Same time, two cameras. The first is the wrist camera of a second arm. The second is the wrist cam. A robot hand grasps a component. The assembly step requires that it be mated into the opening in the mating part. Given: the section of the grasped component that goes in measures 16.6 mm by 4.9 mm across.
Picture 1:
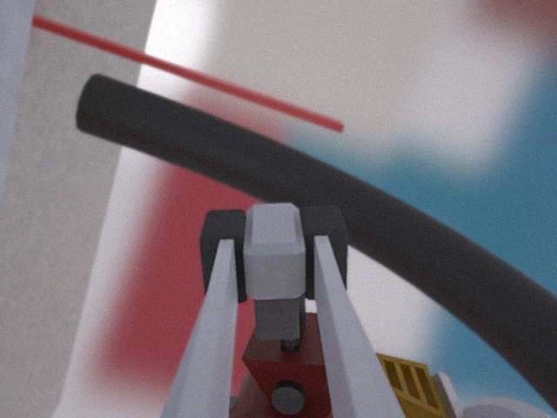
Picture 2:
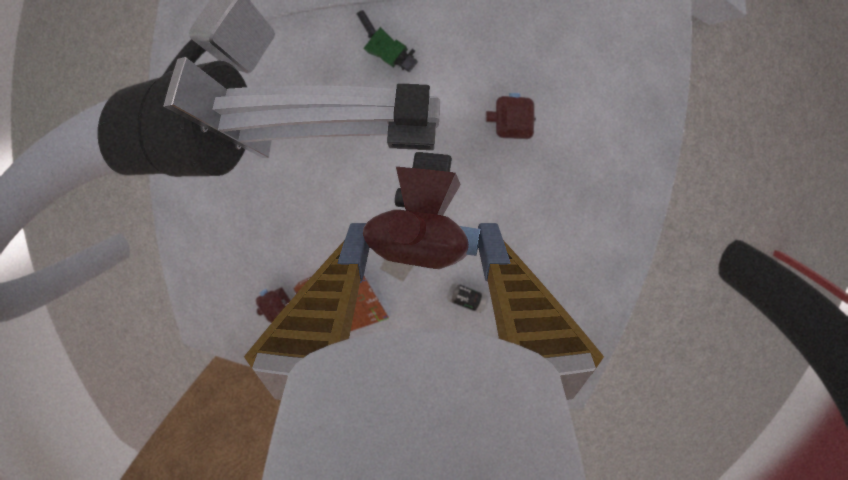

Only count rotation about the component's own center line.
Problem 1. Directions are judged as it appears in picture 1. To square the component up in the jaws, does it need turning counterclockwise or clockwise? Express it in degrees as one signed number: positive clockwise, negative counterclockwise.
-12

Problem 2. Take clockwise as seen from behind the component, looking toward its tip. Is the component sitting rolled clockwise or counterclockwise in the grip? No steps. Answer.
Counterclockwise
